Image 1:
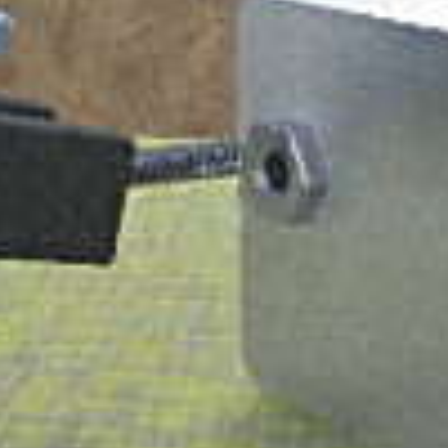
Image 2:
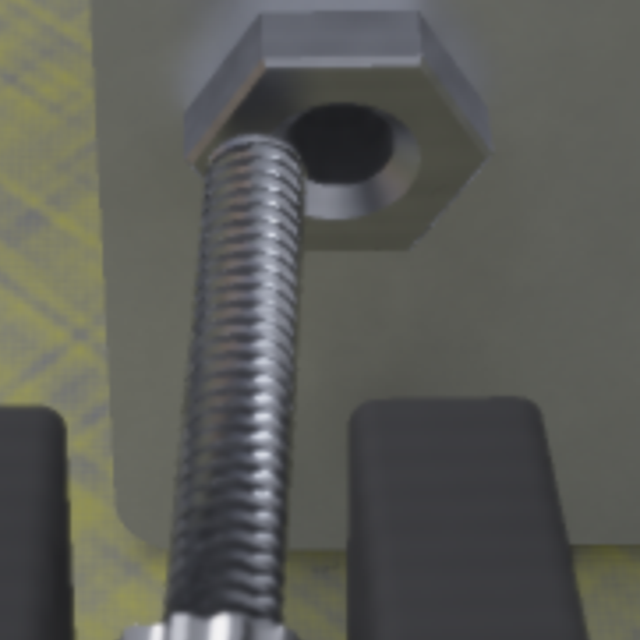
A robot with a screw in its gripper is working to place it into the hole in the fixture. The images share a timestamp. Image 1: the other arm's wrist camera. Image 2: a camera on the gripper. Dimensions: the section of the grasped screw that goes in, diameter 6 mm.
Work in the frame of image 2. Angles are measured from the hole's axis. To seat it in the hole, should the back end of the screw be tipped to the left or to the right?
right
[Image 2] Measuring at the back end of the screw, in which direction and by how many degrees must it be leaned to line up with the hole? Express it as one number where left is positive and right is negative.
-4°
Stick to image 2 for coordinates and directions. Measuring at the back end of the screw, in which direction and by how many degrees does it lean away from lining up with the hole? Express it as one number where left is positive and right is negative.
+4°
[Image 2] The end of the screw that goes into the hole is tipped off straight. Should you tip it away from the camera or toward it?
toward
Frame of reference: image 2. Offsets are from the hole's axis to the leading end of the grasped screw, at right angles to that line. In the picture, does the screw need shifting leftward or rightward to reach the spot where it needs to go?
It needs shifting rightward.
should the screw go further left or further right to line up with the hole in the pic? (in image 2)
further right
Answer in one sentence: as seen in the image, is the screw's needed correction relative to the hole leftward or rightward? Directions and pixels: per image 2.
Its needed correction is rightward.
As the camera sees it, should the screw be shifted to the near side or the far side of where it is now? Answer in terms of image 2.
the far side
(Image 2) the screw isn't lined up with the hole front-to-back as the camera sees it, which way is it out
forward, toward the camera
